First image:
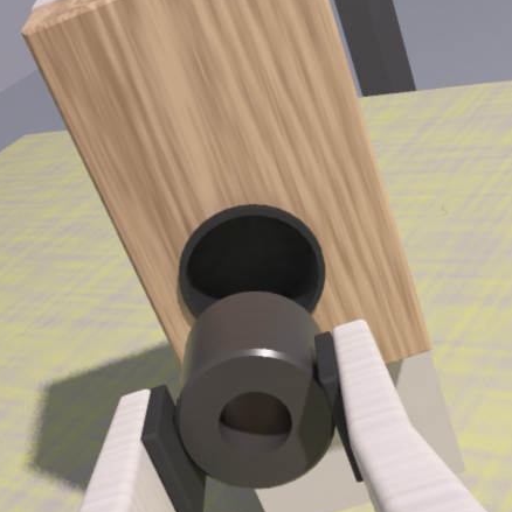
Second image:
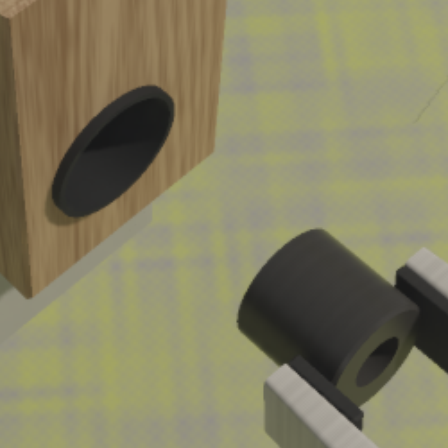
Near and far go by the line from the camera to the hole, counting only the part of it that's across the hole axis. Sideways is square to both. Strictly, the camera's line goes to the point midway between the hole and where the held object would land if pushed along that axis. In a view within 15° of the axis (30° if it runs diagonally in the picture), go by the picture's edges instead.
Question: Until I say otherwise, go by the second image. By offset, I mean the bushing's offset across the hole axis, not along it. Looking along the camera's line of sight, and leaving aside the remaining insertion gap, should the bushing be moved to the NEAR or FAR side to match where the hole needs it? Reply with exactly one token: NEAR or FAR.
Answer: FAR
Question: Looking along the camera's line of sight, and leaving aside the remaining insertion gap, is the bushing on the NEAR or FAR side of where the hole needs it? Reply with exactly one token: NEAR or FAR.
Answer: NEAR
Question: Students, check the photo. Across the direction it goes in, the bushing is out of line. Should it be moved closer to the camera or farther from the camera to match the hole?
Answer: Farther
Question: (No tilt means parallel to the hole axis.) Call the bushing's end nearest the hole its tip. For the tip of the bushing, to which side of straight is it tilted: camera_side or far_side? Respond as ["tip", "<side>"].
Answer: ["tip", "far_side"]
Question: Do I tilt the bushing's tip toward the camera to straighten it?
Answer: Yes.
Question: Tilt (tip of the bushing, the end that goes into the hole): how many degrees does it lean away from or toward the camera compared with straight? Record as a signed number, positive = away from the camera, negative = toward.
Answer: 6°
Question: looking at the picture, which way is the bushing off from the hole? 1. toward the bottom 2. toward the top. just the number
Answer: 2
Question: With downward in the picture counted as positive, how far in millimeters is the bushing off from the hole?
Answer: -2.7 mm
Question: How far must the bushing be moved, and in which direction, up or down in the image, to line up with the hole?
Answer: 2.7 mm down
